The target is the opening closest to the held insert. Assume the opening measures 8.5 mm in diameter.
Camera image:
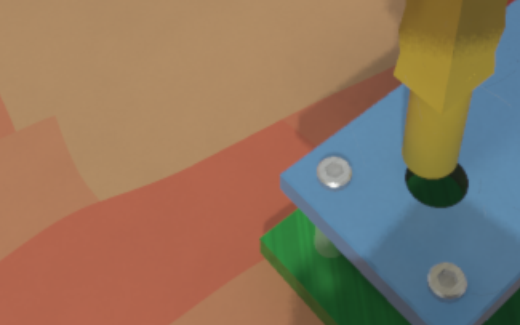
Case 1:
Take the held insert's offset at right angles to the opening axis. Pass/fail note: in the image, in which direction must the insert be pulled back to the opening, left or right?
Right

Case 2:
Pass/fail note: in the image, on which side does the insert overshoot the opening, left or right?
Left

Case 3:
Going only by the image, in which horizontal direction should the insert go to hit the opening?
Rightward

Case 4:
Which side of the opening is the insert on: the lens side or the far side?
the far side

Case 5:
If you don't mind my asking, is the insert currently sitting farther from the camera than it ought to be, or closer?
farther
